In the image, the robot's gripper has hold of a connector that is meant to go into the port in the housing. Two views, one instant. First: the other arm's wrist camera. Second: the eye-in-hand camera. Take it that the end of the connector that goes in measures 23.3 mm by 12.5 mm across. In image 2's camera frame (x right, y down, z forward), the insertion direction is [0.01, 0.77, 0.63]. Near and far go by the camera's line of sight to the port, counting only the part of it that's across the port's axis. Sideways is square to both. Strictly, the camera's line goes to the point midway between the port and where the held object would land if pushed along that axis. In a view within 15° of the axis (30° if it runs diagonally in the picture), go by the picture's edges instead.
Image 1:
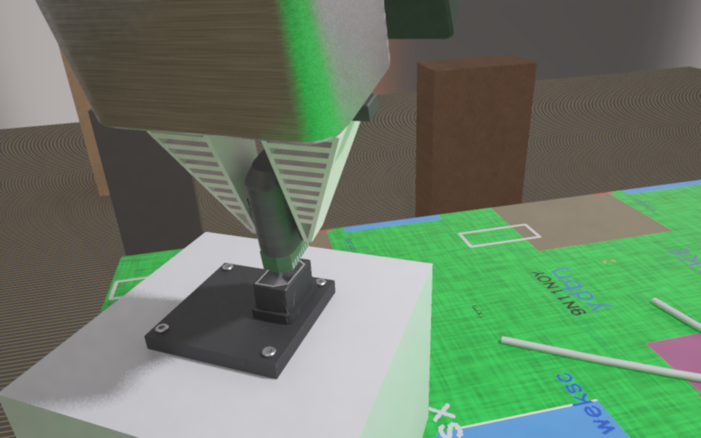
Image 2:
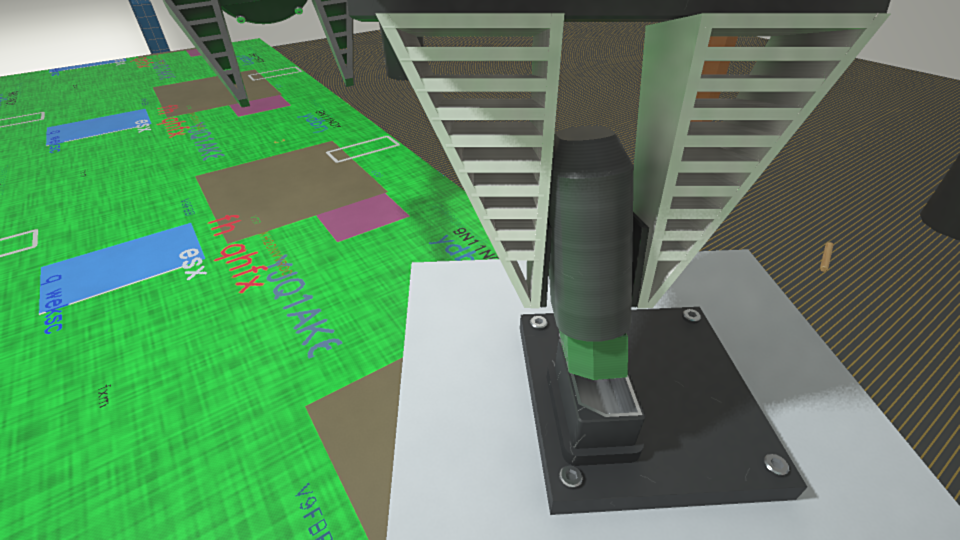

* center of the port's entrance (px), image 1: (282, 271)
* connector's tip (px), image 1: (288, 254)
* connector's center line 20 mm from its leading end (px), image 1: (282, 221)
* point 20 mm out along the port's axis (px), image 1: (278, 232)
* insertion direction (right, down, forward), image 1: [0.04, 0.90, 0.44]
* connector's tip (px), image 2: (589, 351)
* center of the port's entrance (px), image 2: (599, 374)
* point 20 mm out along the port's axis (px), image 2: (612, 320)
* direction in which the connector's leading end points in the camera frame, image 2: [0.12, 0.91, 0.40]
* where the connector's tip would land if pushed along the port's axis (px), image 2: (584, 375)
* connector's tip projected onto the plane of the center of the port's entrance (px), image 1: (290, 272)

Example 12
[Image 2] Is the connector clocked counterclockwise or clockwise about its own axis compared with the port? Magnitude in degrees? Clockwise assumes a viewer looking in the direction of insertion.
3° clockwise

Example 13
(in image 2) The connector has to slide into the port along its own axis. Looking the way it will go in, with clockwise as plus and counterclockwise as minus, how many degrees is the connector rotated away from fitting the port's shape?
+3°

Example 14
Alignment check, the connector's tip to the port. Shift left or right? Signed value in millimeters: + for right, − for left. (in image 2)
4

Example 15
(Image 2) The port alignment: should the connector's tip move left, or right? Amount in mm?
4 mm right

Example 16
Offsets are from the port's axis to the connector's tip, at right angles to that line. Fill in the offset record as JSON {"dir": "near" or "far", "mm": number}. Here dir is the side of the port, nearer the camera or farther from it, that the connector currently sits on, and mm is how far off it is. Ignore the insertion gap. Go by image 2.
{"dir": "near", "mm": 2}

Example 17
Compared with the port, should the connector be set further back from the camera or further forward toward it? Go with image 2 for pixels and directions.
Further back

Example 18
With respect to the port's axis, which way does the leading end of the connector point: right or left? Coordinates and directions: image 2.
right

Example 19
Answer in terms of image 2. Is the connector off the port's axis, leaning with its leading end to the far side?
no

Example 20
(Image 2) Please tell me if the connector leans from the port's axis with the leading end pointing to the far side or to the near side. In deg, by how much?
12° to the near side

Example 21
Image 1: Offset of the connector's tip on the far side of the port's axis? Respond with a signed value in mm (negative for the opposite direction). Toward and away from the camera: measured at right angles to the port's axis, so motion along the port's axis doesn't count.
-2

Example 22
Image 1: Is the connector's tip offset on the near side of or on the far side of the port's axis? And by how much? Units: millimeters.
2 mm to the near side
